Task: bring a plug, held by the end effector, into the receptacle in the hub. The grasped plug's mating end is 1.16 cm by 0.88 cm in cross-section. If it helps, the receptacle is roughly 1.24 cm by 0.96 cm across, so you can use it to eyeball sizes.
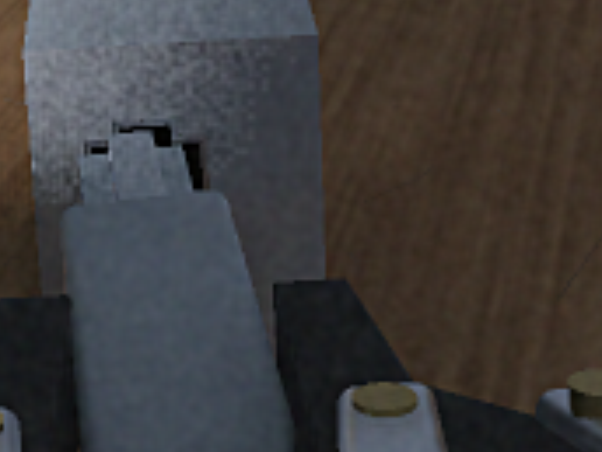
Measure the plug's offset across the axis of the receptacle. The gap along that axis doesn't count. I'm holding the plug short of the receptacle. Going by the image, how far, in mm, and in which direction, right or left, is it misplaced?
1.8 mm, left
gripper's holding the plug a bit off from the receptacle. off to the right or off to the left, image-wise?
to the left
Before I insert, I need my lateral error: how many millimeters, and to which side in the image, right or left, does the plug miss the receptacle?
1.8 mm, left
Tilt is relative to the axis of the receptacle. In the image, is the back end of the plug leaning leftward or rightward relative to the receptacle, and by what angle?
Rightward, 5°
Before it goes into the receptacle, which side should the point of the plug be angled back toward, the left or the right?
It should be angled back toward the right.
